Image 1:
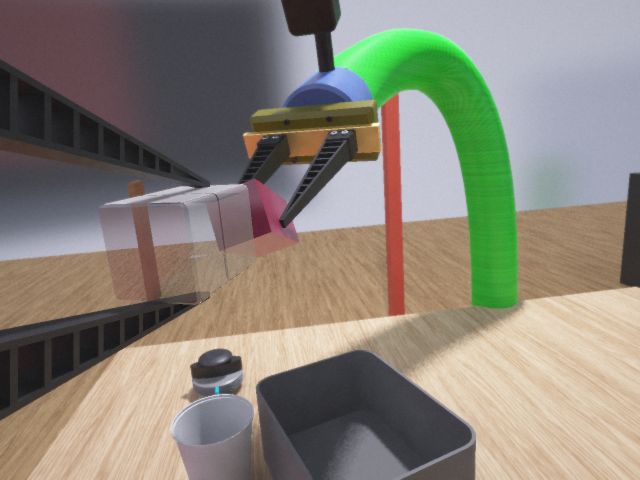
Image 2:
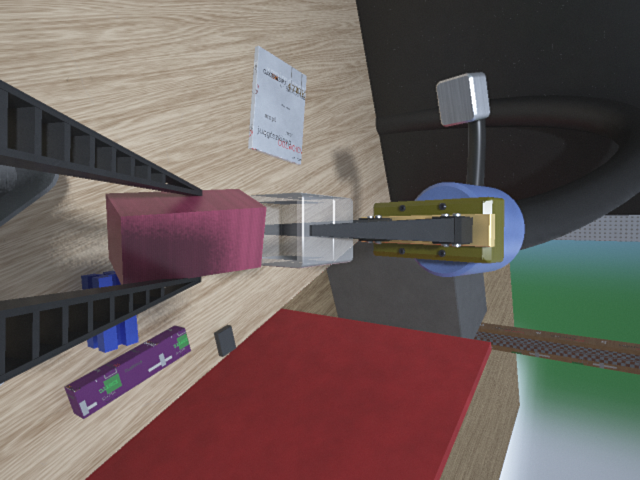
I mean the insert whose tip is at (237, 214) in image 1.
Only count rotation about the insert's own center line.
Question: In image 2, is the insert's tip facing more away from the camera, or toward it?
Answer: away
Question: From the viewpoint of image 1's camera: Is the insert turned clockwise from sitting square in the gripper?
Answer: no
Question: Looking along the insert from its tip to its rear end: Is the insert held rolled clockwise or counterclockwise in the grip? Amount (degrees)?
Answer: counterclockwise, 21°
